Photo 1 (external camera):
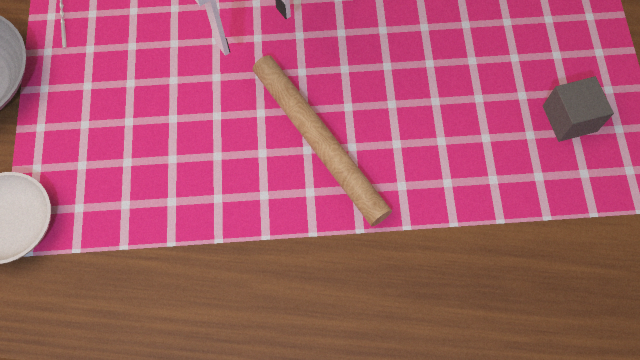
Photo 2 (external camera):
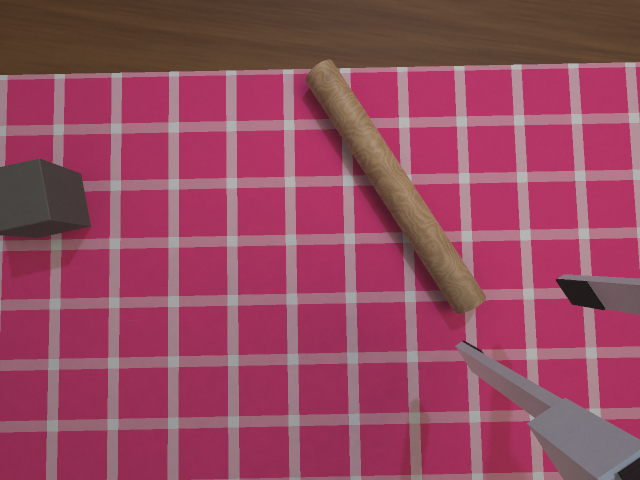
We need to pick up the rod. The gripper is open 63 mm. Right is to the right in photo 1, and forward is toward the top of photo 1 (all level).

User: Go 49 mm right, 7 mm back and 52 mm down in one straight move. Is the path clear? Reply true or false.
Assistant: false
